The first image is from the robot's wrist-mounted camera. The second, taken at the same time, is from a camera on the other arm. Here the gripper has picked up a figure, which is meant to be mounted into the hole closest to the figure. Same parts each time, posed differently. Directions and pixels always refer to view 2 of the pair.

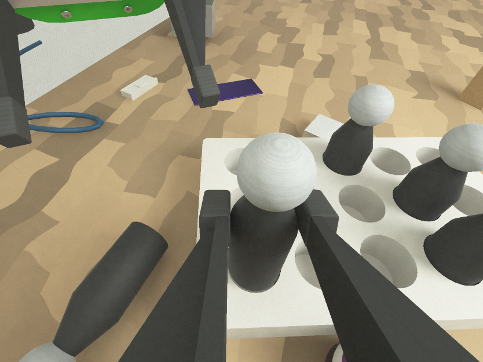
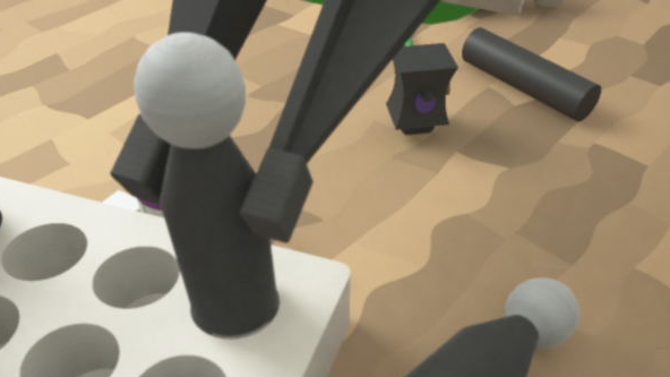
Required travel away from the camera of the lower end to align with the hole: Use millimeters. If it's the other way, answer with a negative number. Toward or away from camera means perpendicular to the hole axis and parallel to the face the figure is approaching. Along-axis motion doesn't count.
0.0
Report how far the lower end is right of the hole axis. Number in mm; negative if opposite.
0.1
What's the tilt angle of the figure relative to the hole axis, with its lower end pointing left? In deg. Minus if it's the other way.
0
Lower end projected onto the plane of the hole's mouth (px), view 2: [235, 303]
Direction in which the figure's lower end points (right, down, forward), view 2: [0.01, 0.64, 0.77]

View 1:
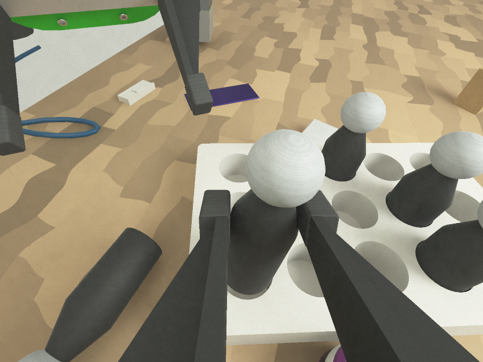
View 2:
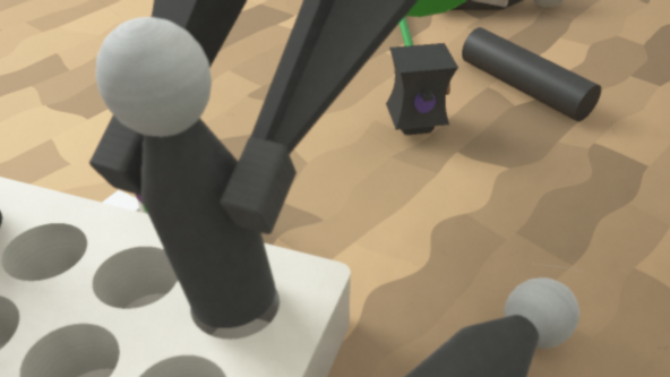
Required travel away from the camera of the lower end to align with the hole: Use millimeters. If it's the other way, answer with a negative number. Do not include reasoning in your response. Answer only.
0.0
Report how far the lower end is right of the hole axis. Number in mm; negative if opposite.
0.0
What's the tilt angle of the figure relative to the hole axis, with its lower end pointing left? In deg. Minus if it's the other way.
-5
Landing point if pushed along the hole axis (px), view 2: [235, 303]
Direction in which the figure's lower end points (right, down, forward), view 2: [0.10, 0.64, 0.76]

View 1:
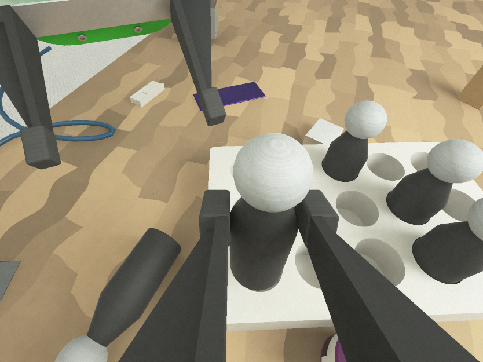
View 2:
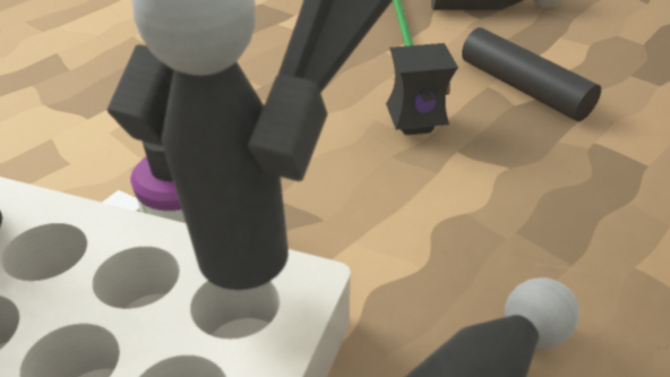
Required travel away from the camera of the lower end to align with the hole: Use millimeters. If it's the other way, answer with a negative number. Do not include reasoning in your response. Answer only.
-1.7
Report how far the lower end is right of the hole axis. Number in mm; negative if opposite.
4.7
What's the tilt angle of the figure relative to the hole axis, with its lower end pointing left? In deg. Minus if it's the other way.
-1
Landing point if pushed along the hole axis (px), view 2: [250, 296]
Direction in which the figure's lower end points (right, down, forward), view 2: [0.01, 0.61, 0.79]

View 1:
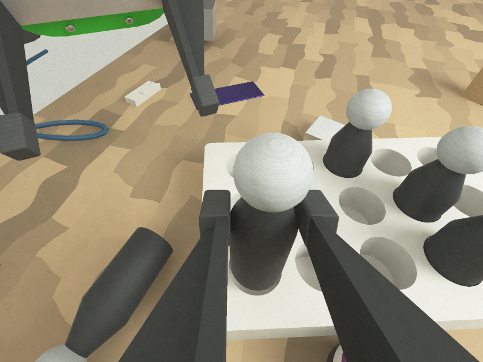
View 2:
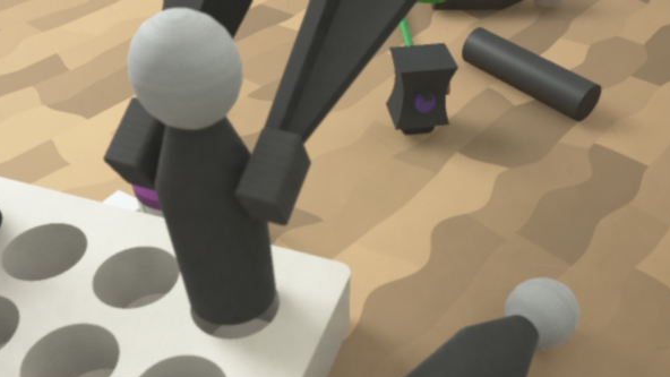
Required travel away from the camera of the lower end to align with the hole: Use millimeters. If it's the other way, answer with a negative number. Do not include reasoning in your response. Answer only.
0.0
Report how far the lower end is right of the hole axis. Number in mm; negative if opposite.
0.0
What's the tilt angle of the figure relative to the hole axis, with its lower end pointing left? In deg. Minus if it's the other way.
0
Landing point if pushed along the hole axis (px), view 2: [235, 303]
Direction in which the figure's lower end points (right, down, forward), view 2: [0.01, 0.64, 0.77]

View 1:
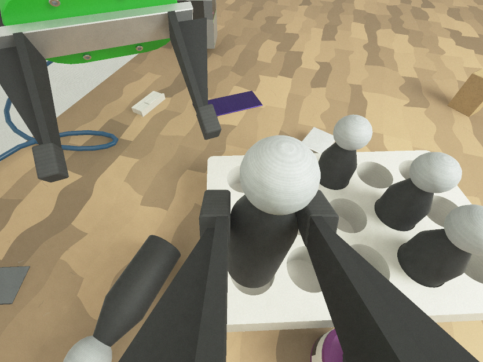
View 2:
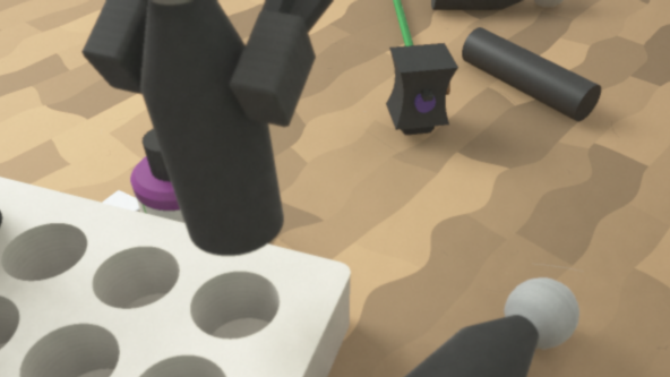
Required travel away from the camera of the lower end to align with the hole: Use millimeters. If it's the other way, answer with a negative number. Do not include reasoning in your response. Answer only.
-2.1
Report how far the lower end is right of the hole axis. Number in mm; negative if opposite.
4.4
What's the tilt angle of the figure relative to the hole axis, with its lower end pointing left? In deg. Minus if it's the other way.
-3
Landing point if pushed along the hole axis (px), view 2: [249, 295]
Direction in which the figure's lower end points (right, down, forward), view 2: [0.06, 0.66, 0.75]
